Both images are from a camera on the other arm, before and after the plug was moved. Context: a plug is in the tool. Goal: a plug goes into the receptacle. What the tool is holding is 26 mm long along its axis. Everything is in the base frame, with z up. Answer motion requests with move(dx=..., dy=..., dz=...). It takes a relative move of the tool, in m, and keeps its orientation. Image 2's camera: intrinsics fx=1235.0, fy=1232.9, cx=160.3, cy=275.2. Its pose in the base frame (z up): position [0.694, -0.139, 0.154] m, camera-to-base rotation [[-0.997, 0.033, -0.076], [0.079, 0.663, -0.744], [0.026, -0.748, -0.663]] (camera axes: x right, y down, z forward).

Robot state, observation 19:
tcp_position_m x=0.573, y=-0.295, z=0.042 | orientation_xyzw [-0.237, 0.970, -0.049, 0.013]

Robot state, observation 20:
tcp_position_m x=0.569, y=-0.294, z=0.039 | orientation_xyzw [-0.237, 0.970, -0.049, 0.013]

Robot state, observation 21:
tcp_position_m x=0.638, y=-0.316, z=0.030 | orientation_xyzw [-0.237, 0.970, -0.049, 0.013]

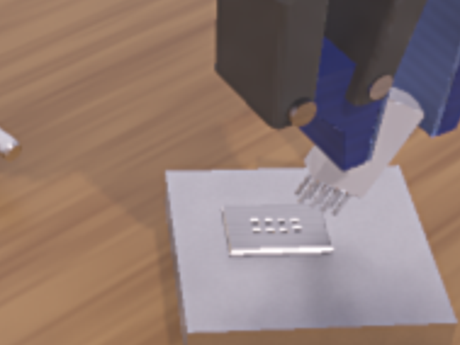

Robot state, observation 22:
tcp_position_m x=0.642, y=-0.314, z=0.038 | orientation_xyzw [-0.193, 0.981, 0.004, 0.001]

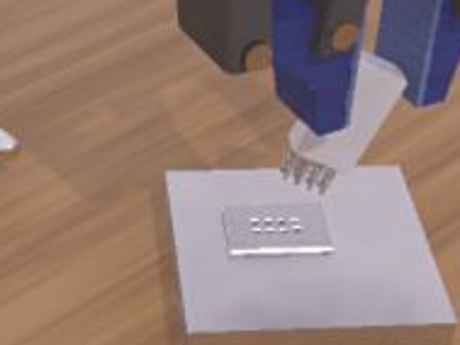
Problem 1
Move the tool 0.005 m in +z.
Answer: move(dx=0.000, dy=0.000, dz=0.005)
